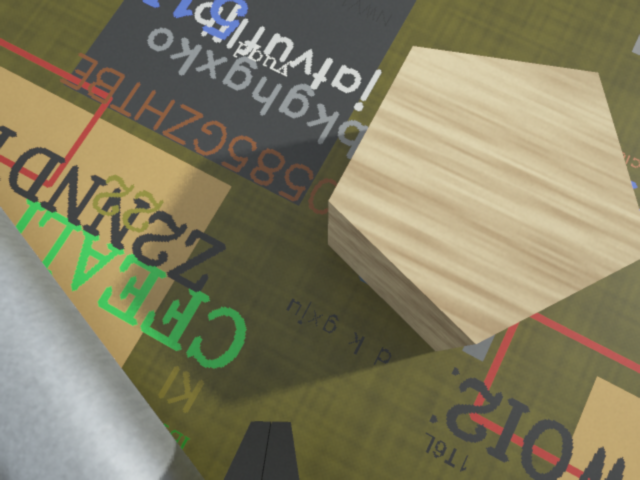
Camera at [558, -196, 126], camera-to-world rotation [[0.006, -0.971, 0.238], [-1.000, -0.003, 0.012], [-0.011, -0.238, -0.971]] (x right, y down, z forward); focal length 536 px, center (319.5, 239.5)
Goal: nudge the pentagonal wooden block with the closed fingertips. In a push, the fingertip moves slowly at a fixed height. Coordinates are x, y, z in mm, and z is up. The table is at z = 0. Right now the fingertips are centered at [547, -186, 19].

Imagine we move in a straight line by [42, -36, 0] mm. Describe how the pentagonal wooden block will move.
It slides along with almost no turn.

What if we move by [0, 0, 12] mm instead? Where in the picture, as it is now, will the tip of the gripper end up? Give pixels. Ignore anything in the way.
[265, 443]
